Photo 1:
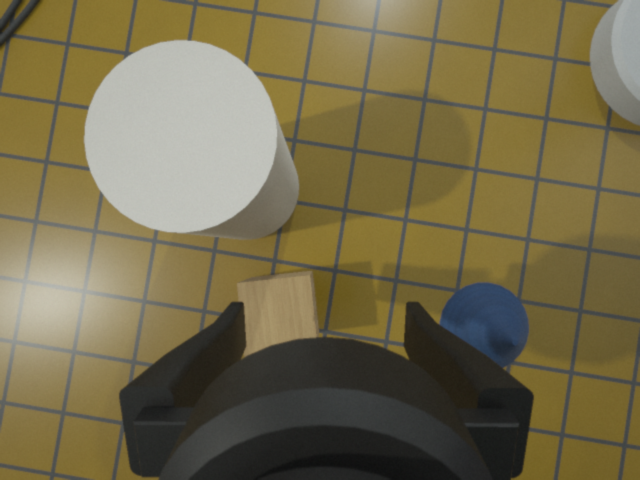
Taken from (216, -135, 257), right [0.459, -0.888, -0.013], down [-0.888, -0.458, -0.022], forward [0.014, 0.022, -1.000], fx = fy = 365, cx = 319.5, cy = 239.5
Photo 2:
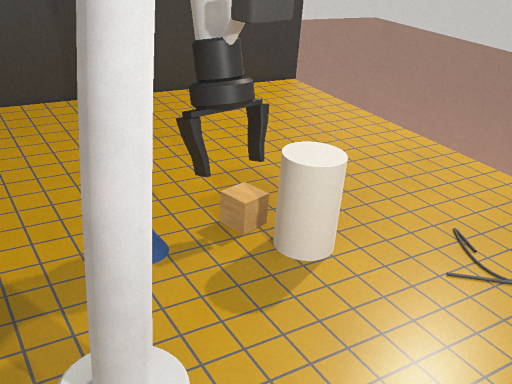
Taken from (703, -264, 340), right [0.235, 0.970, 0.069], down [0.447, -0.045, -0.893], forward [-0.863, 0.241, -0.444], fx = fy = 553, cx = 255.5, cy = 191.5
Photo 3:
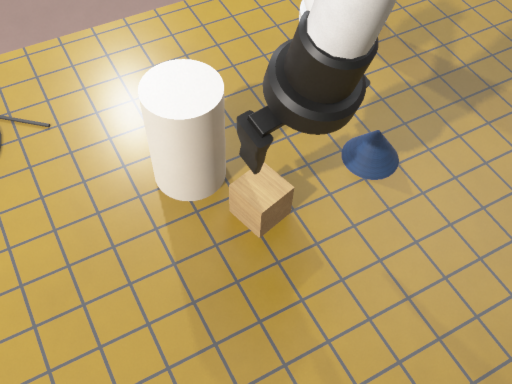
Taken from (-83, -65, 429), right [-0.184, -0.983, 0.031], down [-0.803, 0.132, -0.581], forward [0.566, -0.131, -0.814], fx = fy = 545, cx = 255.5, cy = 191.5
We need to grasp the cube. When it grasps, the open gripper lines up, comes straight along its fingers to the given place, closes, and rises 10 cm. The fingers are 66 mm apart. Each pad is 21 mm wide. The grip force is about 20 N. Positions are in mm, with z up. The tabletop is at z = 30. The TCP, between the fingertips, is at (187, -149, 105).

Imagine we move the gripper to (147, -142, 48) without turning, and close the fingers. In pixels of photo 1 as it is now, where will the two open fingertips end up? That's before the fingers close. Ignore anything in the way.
(222, 361) and (338, 362)

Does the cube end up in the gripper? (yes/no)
no

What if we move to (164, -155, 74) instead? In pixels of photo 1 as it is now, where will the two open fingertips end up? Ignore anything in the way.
(246, 359) and (379, 359)

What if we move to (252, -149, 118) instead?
(316, 180) and (490, 179)
